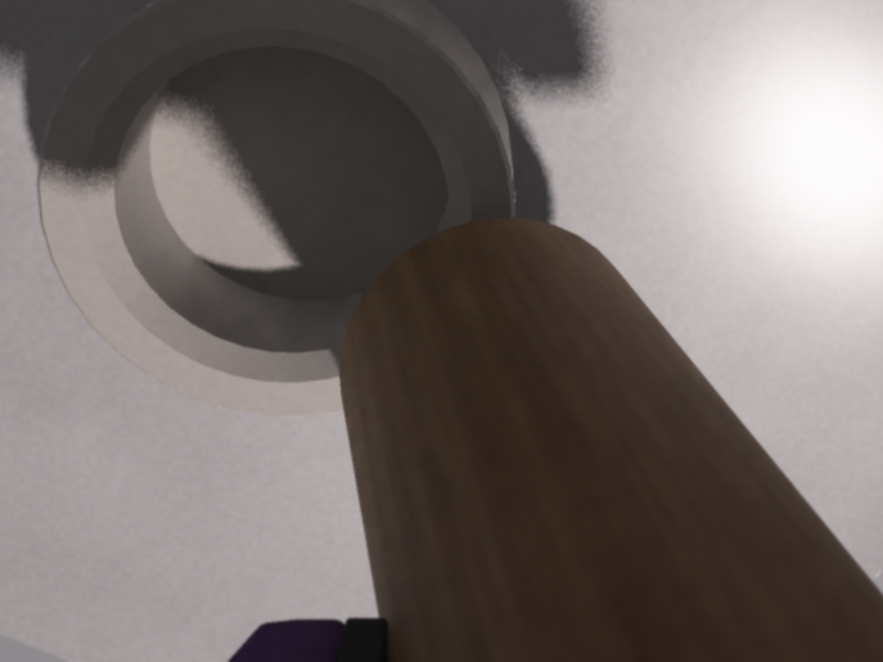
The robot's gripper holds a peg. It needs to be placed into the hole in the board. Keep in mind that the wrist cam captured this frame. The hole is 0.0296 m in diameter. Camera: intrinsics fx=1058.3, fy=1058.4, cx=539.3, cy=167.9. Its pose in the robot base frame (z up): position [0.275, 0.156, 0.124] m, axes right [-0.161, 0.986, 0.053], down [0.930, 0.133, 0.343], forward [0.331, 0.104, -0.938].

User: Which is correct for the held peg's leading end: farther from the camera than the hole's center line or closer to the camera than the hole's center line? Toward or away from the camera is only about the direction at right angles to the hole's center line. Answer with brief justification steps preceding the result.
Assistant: Tip at [494, 361], hole at [279, 216]
Gap along the axis ≈ 6.1 mm
Pushed straight in, it lands at [493, 326]
Its miss has a component of 73.3 px farther from the camera
Scale that way ≈ 10.05 px/mm
Offset = 73.3 / 10.05 = 7.3 mm
=> Farther
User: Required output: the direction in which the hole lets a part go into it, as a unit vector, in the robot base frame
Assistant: [0.00, 0.00, -1.00]
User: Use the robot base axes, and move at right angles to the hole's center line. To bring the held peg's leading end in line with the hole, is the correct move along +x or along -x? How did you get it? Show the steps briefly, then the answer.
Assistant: Move right ≈ -20.6 mm, along [0.05, 1.00, 0.00]
Move farther from the camera ≈ -7.3 mm, along [1.00, -0.05, 0.00]
x: -20.6 × 0.05 + -7.3 × 1.0 = -8.3 mm
=> -x
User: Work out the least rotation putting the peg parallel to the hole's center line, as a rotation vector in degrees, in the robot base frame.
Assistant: [12, 3, 0]
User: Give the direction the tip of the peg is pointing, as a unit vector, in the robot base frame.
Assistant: [0.06, -0.20, -0.98]
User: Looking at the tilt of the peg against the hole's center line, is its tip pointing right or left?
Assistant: Left
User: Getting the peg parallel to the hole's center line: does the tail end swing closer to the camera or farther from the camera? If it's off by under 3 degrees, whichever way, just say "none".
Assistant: Farther
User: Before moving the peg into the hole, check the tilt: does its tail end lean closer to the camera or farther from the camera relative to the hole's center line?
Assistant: Closer
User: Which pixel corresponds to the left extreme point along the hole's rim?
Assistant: [107, 186]
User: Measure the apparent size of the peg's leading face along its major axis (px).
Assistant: 307
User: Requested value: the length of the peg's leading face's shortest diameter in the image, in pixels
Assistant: 263
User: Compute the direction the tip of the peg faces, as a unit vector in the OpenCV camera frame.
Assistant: [-0.26, -0.31, 0.92]
